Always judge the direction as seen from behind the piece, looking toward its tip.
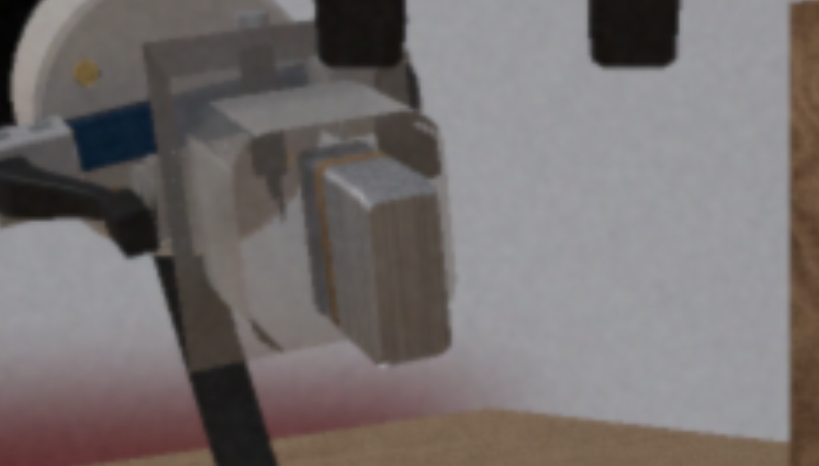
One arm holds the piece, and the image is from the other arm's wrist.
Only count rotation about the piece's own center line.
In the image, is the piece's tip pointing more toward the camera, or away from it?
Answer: Toward
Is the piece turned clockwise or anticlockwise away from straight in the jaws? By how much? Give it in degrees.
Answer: Anticlockwise, 5°
